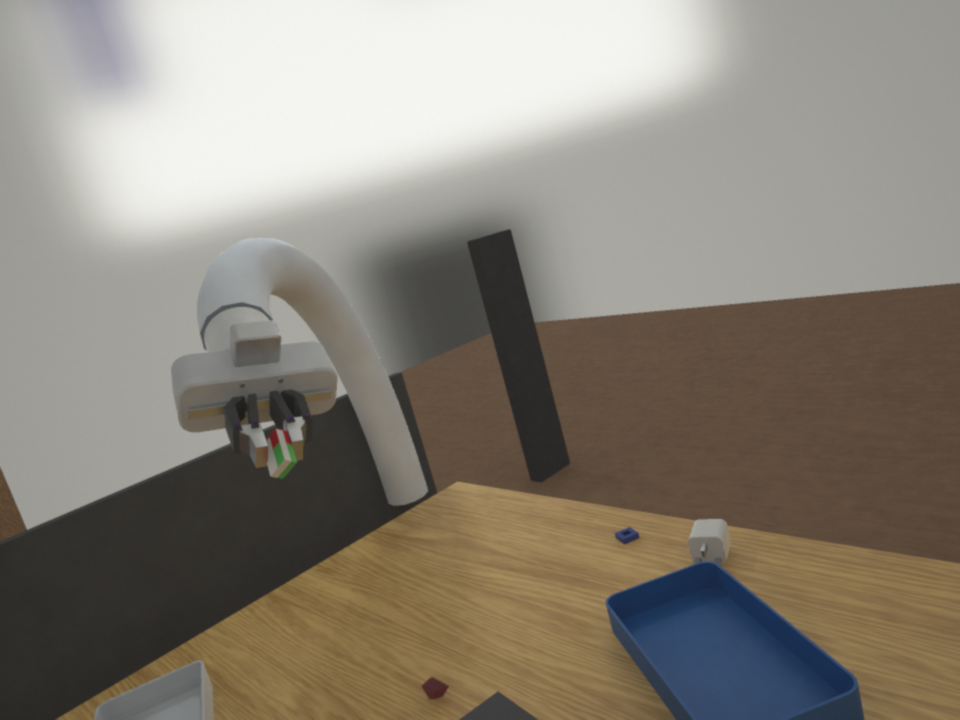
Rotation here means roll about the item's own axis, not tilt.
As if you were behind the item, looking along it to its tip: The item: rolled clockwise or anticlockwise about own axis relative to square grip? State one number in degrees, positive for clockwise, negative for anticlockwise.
-30.6

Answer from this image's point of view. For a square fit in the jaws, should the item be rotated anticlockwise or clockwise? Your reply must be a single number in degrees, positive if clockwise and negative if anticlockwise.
-30.6

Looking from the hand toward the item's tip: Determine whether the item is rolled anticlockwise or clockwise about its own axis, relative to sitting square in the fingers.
Anticlockwise

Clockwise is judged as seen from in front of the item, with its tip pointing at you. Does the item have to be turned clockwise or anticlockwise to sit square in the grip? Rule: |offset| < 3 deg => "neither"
Anticlockwise
